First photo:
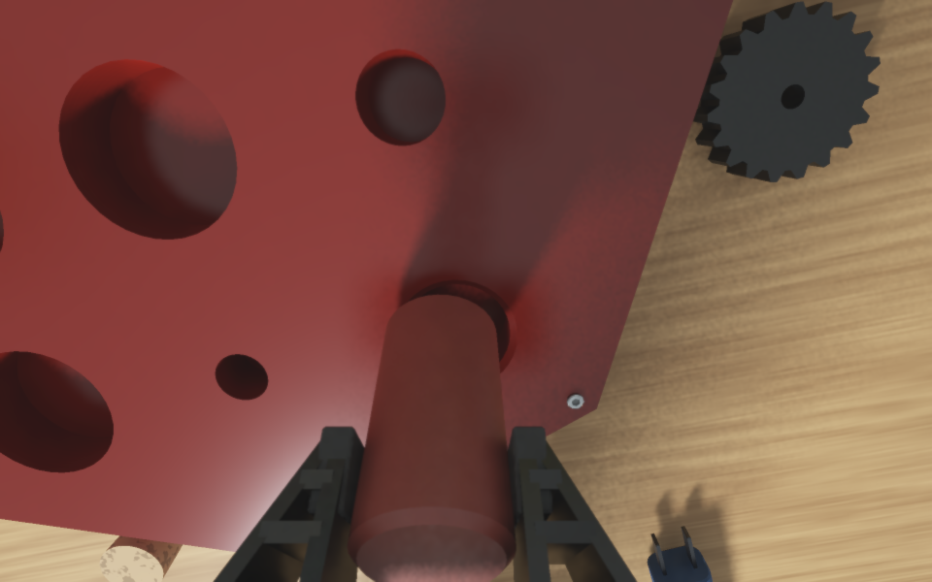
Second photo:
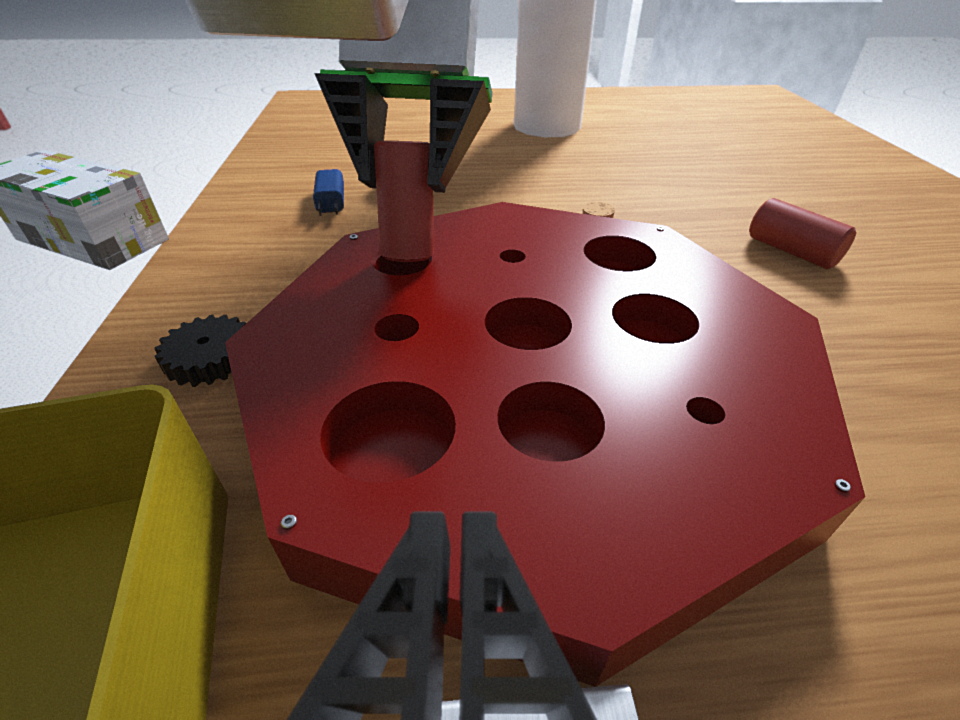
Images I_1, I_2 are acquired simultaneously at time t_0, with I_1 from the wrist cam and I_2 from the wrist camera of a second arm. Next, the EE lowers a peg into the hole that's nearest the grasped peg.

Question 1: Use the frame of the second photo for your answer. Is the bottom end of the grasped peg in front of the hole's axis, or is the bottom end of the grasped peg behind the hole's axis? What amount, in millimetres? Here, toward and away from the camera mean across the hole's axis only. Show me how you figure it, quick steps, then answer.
The second photo: tip at (407, 256), hole at (402, 259)
The first photo: tip at (441, 333), hole at (456, 337)
Let g be the gap along the axis, d the offset away from the second photo's camera, and s the offset to the right in the second photo
s ≈ 3.2 mm
In the second photo it looks 1.5 mm out along the axis: 0.87 g + 0.5 d = 1.5
In the first photo it looks -0.9 mm out along the axis: 0.43 g + 0.85 d + 0.3 s = -0.9
Solving: g = 4.2 mm, d = -4.3 mm
Answer: In front, 4.3 mm
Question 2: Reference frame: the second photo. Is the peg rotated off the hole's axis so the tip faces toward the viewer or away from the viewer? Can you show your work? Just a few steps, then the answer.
If it were straight, the peg would be seen about 60° from end-on
It's seen about 77° from end-on
Its rear end leans 77 - 60 = 17° away from the viewer, so its tip points toward the viewer
Answer: Toward
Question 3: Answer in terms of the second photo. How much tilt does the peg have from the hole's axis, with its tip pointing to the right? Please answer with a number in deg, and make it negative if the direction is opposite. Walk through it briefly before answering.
Tip at (407, 256)
50 mm back along its center line: (404, 165)
If it were straight, that would be at (398, 171)
The difference has a component of 6.7 px to the right
At about 1.88 px/mm, that's 6.7 / 1.88 = 3.6 mm
Its rear end leans asin(3.6 / 50) = 4° that way, so its tip points to the left
Answer: -4
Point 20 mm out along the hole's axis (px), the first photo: (455, 371)
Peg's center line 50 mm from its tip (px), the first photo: (434, 500)
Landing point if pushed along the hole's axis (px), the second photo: (407, 262)
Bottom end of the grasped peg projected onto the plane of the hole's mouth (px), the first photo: (441, 327)
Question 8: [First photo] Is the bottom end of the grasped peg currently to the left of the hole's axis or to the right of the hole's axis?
Left
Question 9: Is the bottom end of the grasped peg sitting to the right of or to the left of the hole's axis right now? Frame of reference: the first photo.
Left
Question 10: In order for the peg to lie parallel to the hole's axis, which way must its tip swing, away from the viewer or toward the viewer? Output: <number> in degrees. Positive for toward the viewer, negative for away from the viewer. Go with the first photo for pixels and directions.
-17
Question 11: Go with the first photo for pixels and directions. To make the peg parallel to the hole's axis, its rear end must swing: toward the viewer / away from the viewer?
Toward
